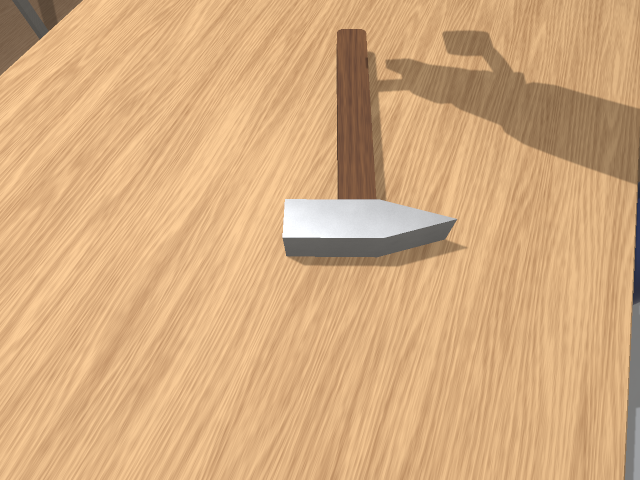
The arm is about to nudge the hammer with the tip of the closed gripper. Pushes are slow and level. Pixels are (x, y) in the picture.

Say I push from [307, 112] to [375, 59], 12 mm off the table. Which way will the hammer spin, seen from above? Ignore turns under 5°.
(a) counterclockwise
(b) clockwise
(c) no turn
b
